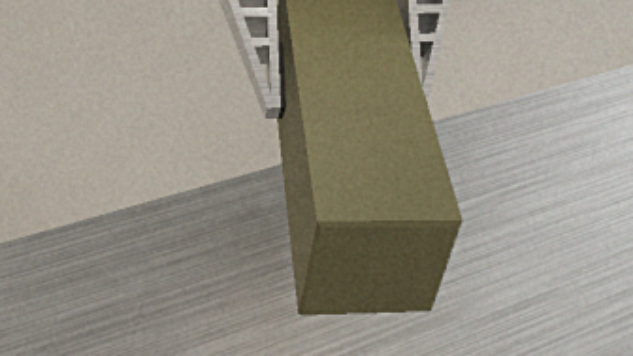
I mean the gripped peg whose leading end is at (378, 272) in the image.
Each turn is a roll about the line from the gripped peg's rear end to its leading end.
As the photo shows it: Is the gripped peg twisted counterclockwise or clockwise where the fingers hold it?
clockwise

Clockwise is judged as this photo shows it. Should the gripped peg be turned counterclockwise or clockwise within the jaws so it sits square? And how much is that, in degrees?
5 deg counterclockwise
